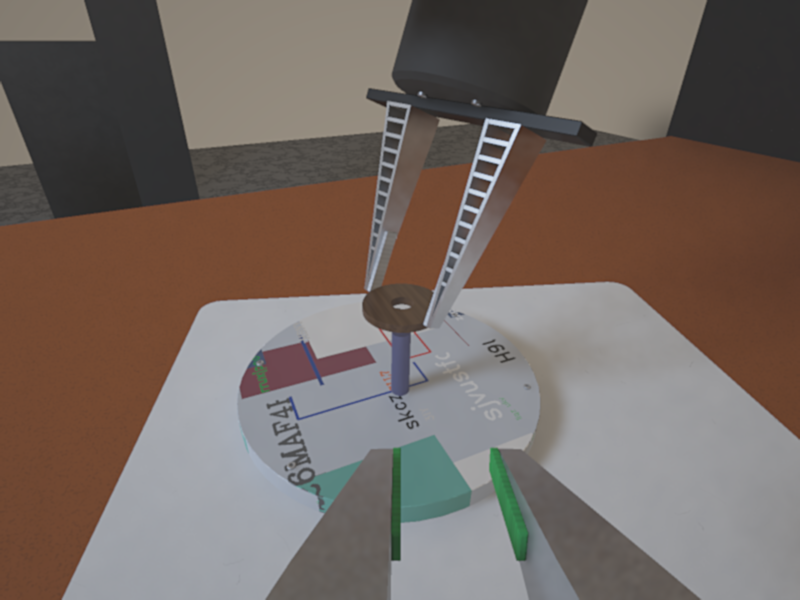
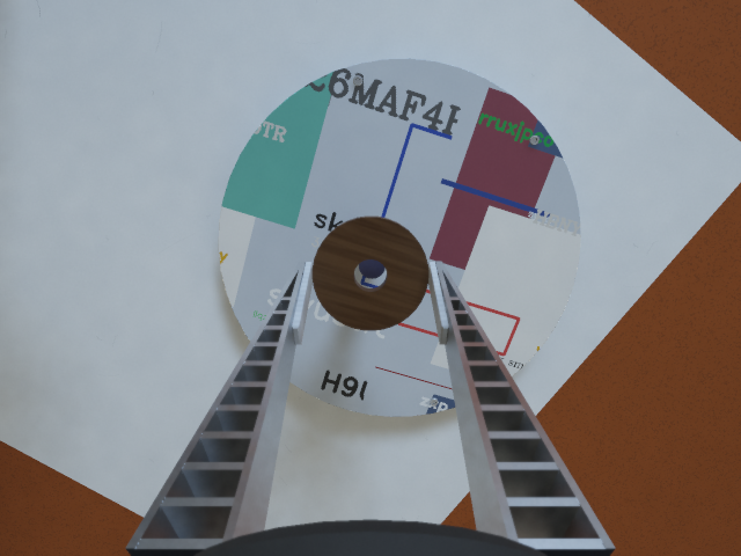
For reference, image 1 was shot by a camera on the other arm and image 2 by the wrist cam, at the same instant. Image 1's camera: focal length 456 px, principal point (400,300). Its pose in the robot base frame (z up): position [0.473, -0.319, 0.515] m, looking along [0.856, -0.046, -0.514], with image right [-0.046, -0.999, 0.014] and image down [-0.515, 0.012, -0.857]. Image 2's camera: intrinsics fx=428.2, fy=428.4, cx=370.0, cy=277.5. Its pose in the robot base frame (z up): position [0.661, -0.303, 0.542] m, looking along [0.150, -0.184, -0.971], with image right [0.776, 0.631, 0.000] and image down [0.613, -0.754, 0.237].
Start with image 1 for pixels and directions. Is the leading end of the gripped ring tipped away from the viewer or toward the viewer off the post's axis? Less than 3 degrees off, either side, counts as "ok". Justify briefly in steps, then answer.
If it were straight, the gripped ring would be seen about 58° from end-on
It's seen about 58° from end-on
Its tail end leans 58 - 58 = 0°
Answer: ok
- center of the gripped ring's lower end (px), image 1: (402,310)
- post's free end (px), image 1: (401,331)
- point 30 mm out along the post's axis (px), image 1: (402,284)
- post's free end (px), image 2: (372,265)
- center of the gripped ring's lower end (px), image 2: (370,272)
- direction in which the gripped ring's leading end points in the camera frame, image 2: [0.00, -0.24, 0.97]
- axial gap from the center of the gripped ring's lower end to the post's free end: 14.3 mm
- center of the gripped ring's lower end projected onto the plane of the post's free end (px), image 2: (370,265)
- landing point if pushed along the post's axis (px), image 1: (401,332)
